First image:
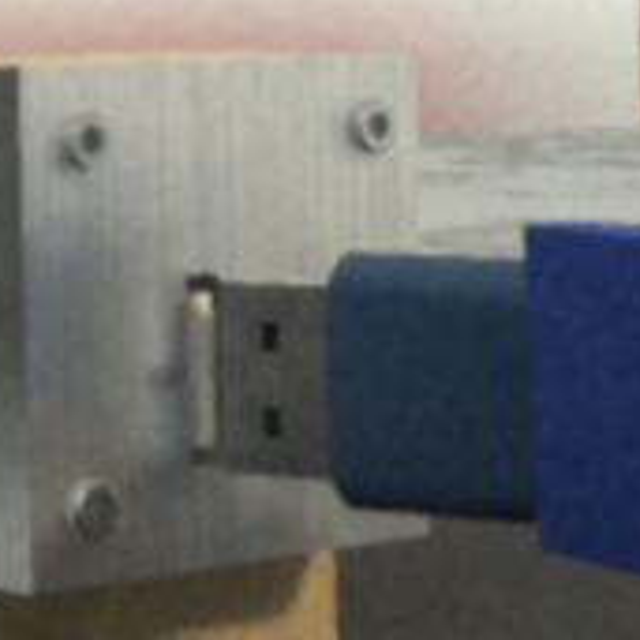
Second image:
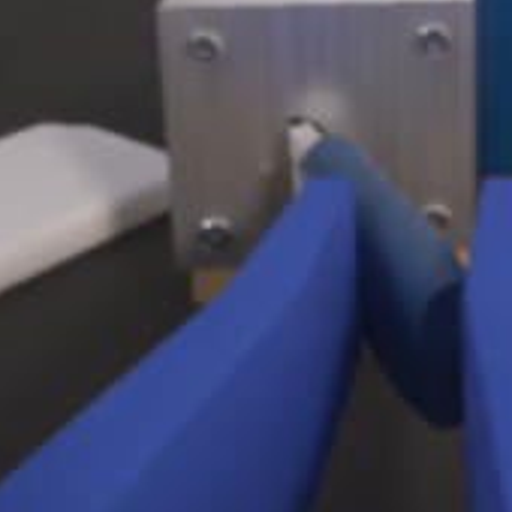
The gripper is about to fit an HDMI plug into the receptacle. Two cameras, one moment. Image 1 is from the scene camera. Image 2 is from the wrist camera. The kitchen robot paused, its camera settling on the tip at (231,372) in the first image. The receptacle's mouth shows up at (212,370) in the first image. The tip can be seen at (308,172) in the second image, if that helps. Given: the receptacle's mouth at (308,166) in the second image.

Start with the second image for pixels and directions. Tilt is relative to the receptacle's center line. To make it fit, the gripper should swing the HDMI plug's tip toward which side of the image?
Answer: Right

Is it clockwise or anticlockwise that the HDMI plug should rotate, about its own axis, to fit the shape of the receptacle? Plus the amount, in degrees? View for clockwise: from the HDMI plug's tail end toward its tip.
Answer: 1.2° clockwise

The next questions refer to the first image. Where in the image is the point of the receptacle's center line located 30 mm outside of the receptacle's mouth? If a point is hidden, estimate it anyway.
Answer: (519,406)

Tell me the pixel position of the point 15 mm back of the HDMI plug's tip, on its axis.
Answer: (422,384)

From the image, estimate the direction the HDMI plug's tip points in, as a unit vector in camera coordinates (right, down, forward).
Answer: [-0.84, 0.05, 0.54]

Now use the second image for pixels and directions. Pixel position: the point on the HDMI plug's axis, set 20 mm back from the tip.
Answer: (361,239)

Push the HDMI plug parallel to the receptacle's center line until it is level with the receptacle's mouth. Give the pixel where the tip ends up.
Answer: (309,166)

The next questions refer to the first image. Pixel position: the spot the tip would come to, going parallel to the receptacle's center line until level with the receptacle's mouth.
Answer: (214,370)
